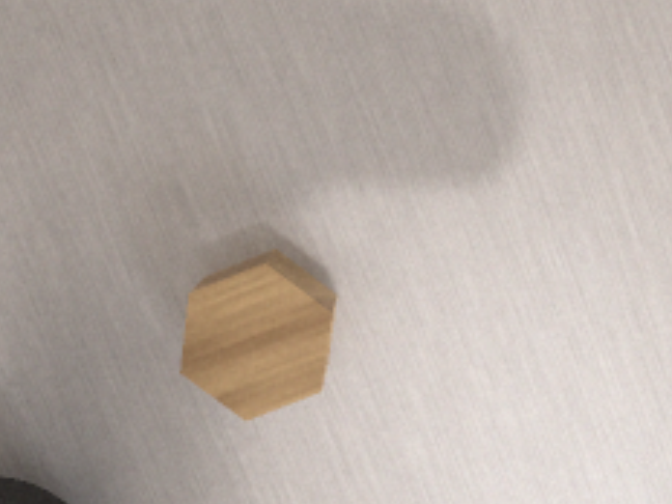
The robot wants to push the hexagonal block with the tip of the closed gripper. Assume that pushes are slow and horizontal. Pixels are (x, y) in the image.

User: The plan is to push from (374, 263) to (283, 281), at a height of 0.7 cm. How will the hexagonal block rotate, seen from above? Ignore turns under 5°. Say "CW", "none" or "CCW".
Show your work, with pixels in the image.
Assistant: In the image, it goes mostly left.
The center of mass is at (261, 332).
The push's line passes above the center of mass.
Pushing left, above the center of mass, turns it counterclockwise.
Answer: CCW
